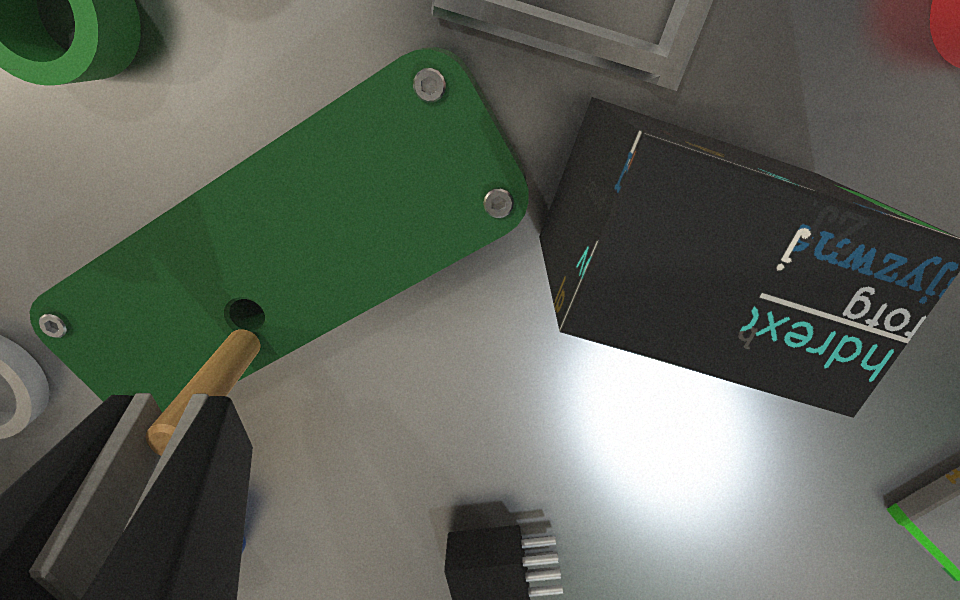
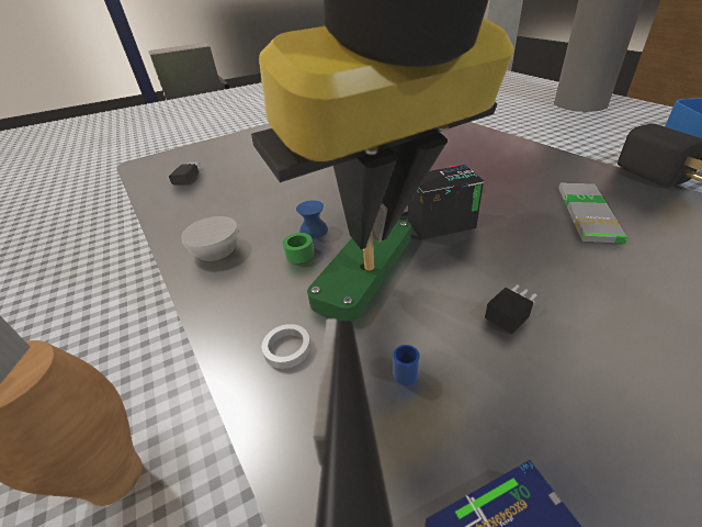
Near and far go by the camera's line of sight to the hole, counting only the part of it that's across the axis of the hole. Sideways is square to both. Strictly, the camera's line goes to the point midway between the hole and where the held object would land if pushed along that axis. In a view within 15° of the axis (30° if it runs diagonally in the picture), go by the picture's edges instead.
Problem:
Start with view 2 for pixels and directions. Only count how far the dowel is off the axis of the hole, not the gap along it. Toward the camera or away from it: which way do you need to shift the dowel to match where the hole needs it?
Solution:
Away
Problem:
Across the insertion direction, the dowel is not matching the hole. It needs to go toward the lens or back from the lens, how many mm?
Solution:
Back from the lens, 3.9 mm.
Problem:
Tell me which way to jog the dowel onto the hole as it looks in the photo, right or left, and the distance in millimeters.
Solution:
Left, 2.0 millimeters
